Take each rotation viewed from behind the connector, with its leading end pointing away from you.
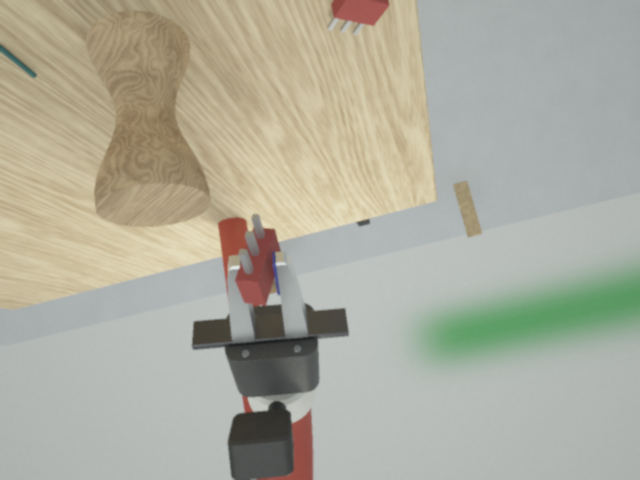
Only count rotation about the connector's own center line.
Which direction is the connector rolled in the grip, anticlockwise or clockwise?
Anticlockwise
